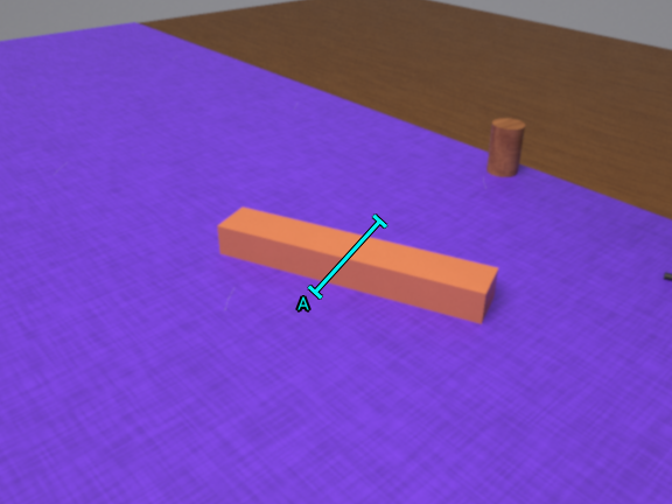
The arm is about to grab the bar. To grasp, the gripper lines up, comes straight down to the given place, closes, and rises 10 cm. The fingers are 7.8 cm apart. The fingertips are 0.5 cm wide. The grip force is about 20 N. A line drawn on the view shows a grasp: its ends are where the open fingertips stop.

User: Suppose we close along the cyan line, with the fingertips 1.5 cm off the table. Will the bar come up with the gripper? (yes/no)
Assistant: yes
